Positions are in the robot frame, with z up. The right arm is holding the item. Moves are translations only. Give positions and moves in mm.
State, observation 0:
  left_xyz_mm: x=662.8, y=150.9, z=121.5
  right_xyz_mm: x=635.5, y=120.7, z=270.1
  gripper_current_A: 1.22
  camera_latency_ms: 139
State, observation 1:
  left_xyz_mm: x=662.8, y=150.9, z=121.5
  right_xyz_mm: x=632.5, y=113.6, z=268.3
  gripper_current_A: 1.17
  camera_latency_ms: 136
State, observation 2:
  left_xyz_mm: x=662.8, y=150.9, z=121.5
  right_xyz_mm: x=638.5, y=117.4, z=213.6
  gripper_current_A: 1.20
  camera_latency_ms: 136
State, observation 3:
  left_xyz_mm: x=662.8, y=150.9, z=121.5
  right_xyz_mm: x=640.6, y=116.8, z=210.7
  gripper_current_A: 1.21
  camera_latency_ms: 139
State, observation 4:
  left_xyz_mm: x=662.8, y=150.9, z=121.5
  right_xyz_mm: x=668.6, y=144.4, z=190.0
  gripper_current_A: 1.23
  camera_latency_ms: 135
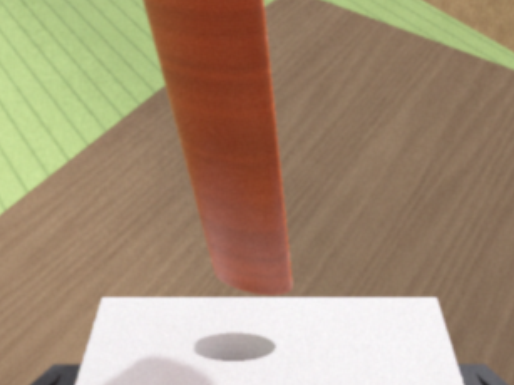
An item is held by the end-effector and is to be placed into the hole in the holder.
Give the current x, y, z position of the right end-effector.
x=668.6, y=144.4, z=190.0
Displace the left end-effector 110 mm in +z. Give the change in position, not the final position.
x=0.0, y=0.0, z=110.0
